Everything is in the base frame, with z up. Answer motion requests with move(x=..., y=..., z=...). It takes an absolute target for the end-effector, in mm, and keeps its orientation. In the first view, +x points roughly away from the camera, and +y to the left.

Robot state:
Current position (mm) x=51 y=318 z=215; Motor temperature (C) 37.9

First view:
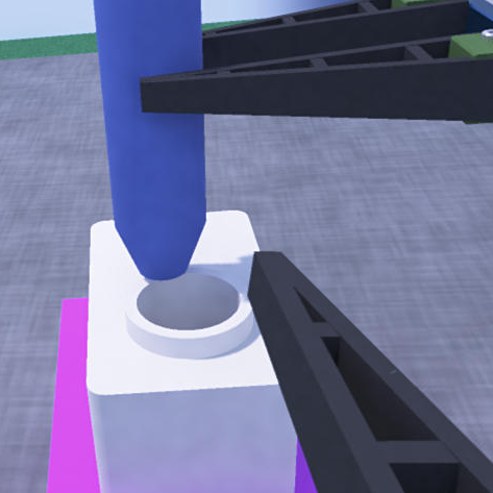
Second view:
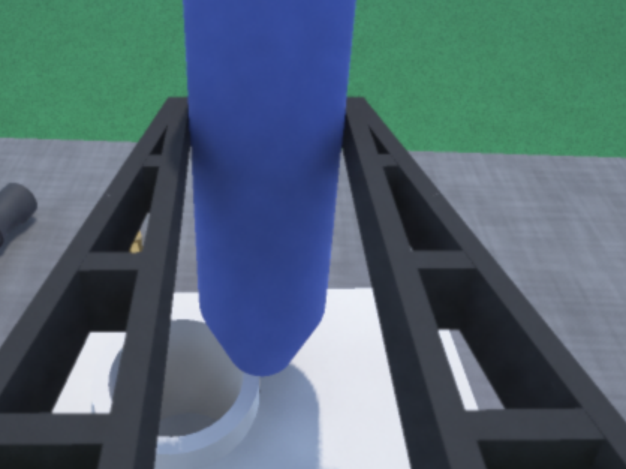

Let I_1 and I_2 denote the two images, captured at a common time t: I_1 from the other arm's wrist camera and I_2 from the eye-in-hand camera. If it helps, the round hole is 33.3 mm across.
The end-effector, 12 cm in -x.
move(x=-69, y=318, z=215)
